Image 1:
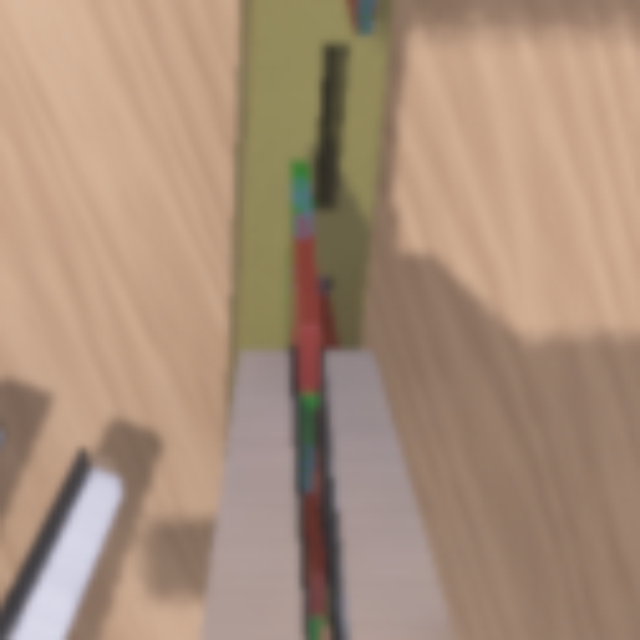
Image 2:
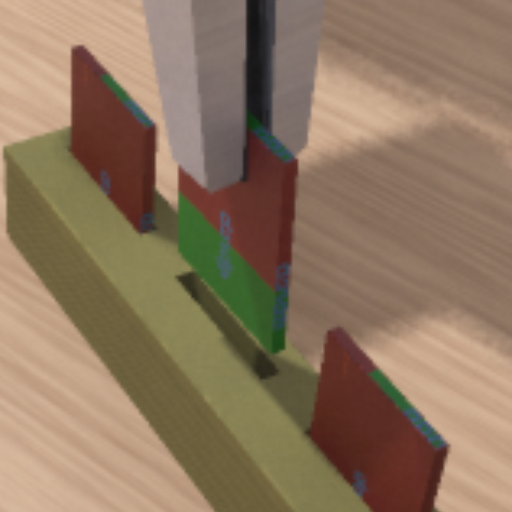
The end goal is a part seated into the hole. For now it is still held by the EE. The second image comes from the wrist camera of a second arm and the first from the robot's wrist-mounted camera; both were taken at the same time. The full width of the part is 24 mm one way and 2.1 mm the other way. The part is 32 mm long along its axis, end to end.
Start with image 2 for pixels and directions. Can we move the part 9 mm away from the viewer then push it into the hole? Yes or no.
No. Tilt the part's back end 3° to the right, pivoting on its leading end. Then make that move, and guide it straight in.
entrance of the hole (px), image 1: (330, 129)
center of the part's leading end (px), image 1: (296, 238)
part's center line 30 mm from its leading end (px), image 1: (307, 400)
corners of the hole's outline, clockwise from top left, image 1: (323, 43), (350, 43), (337, 210), (312, 210)
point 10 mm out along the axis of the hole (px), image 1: (340, 173)
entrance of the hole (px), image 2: (226, 323)
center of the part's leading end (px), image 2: (229, 300)
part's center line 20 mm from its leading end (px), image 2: (233, 186)
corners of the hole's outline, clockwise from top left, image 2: (174, 276), (193, 270), (281, 373), (261, 380)
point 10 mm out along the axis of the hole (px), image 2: (231, 271)
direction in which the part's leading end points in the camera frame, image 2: [0.03, 0.63, 0.78]
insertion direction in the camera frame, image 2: [-0.02, 0.65, 0.76]
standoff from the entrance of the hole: 13 mm
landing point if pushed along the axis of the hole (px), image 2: (223, 367)
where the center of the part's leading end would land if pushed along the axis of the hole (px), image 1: (287, 181)
